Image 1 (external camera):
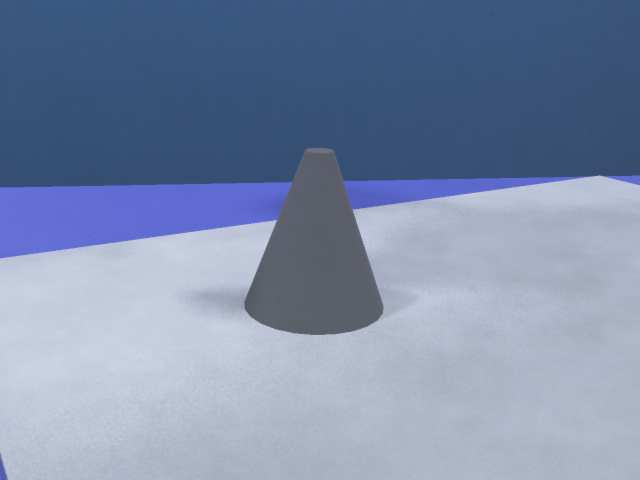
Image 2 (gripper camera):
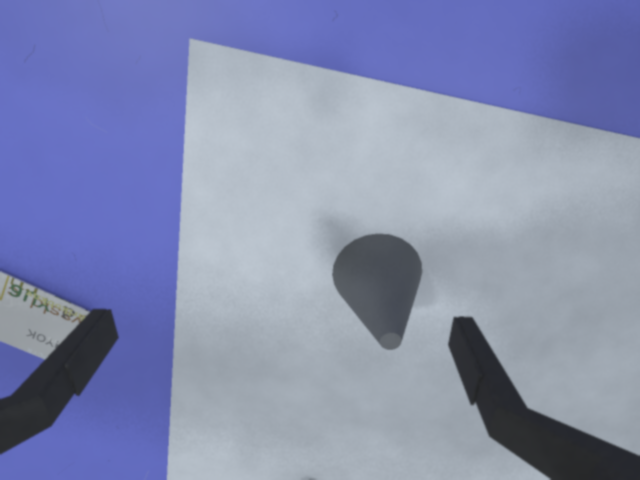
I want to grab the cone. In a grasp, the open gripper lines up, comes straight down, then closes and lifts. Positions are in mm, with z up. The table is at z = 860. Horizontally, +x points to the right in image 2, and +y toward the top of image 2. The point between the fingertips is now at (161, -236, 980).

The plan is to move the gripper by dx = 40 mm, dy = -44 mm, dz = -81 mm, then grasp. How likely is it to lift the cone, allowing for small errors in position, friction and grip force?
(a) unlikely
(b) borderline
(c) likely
a
